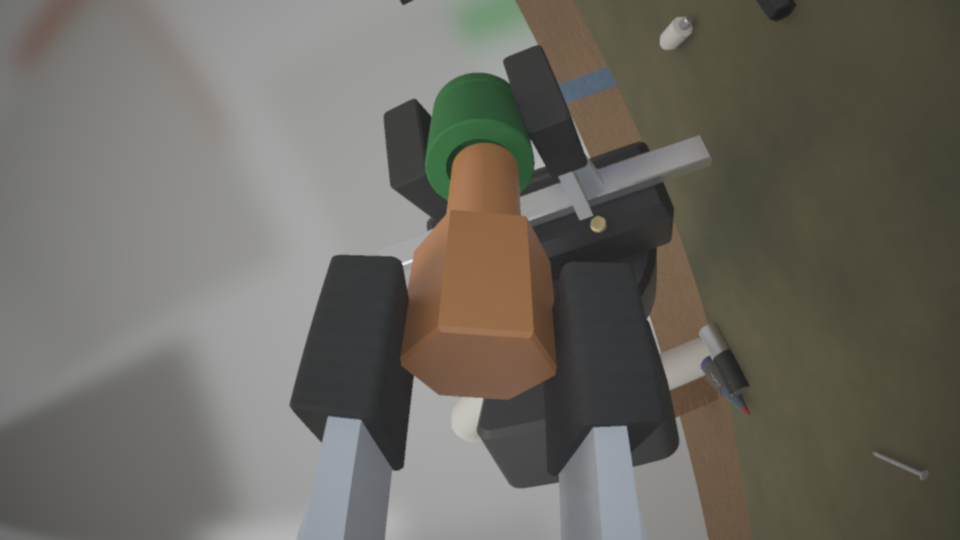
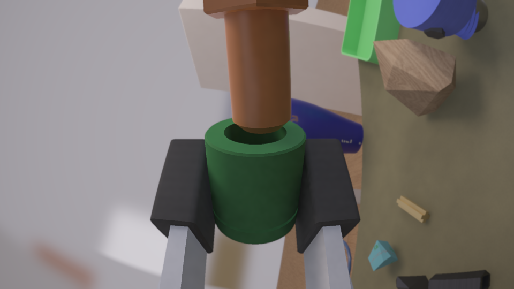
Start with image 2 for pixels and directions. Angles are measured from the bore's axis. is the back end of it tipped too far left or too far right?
left
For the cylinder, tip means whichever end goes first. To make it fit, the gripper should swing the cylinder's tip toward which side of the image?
Left
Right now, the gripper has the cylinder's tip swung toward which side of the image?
Right
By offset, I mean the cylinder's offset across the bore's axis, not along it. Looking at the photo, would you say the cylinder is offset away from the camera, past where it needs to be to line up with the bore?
Yes
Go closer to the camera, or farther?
Closer.
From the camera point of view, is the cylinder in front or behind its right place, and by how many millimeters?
Behind, 0.9 mm
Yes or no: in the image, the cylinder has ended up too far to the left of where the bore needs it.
No
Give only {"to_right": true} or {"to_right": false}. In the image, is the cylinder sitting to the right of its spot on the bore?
{"to_right": true}
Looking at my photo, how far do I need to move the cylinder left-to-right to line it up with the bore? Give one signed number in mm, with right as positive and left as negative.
-1.5 mm
